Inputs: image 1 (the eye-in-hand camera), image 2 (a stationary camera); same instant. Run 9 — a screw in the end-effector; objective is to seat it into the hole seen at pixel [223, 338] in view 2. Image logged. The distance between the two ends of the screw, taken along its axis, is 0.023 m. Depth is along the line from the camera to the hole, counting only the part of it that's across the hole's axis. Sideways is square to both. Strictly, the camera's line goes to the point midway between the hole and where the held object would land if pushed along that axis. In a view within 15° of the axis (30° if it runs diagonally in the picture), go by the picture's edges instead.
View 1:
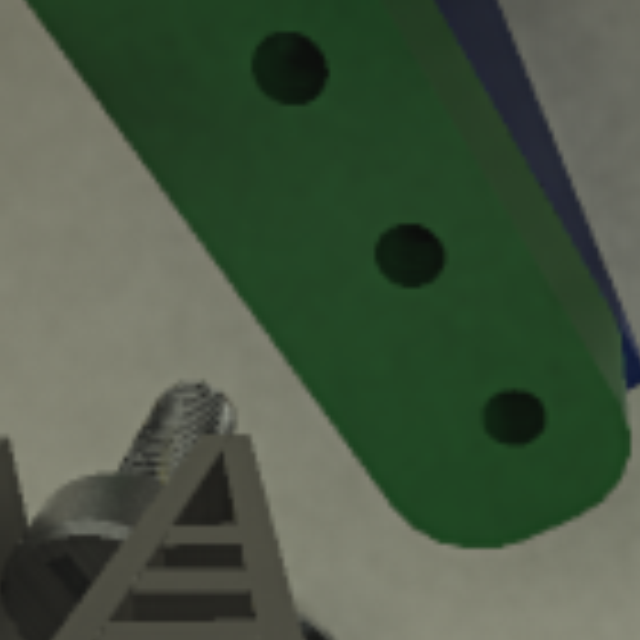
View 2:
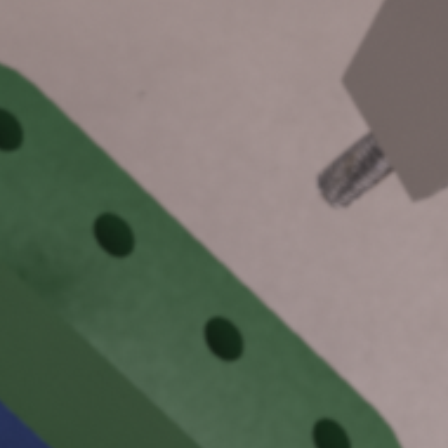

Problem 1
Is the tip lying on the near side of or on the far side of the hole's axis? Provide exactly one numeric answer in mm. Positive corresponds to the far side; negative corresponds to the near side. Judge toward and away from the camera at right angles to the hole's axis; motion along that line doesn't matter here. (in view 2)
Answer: -9.7

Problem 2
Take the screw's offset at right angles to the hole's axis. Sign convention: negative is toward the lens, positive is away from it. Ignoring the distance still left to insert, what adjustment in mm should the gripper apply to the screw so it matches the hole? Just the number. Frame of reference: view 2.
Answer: 9.7
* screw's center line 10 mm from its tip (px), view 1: (159, 487)
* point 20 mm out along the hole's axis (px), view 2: (307, 282)
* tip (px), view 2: (332, 189)
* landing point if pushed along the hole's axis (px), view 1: (295, 202)
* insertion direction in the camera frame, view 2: [-0.55, 0.43, 0.72]
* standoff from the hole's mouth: 42.0 mm
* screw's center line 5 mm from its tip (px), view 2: (356, 171)
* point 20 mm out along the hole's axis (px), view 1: (388, 346)
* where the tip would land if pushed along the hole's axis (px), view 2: (151, 320)
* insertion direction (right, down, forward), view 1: [-0.03, -0.48, 0.88]
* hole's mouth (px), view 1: (410, 256)
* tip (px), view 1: (197, 414)
